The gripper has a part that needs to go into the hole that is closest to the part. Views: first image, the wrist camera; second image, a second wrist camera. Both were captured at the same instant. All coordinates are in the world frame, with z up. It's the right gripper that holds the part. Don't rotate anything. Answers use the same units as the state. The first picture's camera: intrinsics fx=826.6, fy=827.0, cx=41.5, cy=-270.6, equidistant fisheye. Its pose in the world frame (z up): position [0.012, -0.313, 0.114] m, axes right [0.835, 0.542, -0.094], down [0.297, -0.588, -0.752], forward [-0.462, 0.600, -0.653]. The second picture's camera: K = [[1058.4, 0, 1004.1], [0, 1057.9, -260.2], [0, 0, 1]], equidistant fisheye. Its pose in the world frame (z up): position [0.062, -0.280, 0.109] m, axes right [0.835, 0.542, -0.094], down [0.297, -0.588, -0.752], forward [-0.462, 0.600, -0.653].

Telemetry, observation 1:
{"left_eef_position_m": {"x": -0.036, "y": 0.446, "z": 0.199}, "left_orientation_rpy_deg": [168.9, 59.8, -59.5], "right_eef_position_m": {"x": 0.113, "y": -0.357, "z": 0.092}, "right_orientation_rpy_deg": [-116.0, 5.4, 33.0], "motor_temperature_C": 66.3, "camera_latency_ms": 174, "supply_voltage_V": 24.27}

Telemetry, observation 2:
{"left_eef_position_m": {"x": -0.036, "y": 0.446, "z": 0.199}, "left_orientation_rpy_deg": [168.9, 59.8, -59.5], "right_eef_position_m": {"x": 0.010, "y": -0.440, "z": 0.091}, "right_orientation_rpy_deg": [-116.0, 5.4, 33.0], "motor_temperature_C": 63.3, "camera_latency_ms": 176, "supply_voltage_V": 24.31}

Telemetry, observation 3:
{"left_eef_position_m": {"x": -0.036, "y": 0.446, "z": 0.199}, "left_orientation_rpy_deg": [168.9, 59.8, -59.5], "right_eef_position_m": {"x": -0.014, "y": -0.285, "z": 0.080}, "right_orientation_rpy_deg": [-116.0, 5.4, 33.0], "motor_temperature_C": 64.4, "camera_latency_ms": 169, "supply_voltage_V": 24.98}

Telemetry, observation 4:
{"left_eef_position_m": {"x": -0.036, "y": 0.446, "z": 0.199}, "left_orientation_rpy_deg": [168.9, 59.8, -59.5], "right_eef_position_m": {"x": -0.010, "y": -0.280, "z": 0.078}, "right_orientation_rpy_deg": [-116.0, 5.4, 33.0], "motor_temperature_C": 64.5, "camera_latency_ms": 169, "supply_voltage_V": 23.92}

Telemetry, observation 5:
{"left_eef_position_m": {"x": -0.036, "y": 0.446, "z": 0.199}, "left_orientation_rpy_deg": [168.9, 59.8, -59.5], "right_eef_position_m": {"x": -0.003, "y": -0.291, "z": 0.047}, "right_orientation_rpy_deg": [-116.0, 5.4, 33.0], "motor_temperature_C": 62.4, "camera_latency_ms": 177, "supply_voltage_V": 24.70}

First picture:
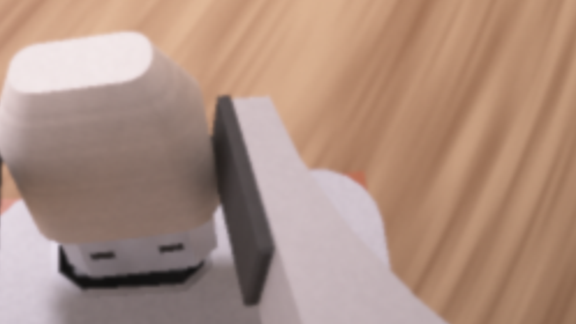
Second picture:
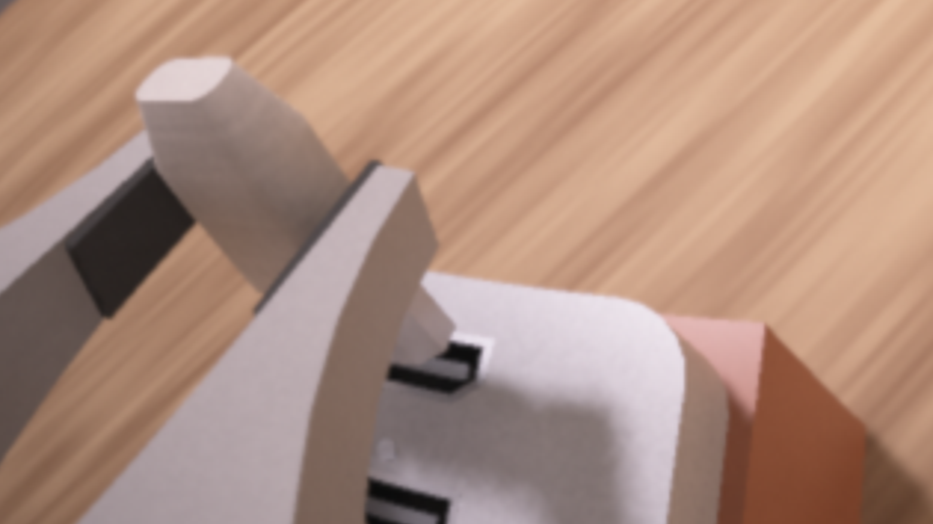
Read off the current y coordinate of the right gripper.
-0.291 m

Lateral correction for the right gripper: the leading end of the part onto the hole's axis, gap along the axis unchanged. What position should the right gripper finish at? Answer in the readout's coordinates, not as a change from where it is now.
{"x": -0.004, "y": -0.292, "z": 0.047}

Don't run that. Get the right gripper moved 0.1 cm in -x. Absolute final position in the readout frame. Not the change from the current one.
{"x": -0.004, "y": -0.291, "z": 0.047}
